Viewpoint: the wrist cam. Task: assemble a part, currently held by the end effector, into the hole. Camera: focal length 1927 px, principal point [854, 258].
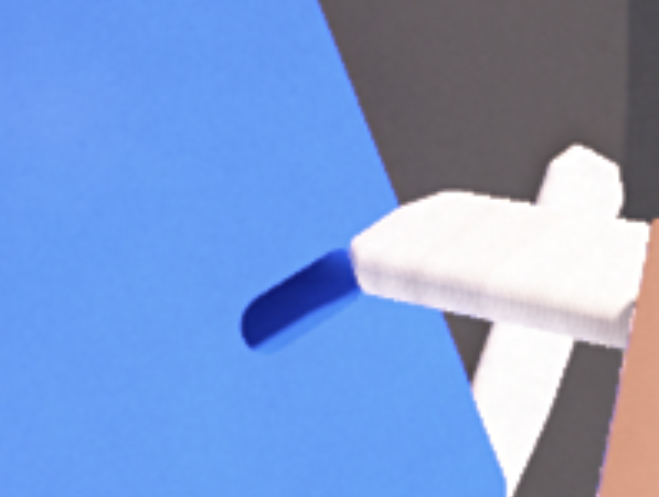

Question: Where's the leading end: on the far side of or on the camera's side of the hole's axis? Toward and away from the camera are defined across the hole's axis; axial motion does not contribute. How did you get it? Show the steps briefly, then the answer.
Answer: Leading end at [383, 236], hole at [304, 301]
Gap along the axis ≈ 27.9 mm
Pushed straight in, it lands at [221, 209]
Its miss has a component of 99.1 px towards the camera
Scale that way ≈ 8.44 px/mm
Offset = 99.1 / 8.44 = 11.7 mm
Final answer: Camera's side
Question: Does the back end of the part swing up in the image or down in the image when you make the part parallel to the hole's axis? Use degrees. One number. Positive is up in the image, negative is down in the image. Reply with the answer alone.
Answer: +1
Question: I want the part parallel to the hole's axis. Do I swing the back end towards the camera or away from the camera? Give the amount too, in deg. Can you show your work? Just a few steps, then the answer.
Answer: If it were straight, the part would be seen about 36° from end-on
It's seen about 44° from end-on
Its back end leans 44 - 36 = 8° away from the camera, so its leading end points towards the camera
Final answer: 8° towards
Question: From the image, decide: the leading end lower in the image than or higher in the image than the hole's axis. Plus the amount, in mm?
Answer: 7.8 mm higher
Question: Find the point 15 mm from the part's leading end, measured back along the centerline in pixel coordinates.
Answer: [501, 258]
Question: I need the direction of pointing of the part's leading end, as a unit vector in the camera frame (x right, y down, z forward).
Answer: [-0.83, -0.14, 0.54]
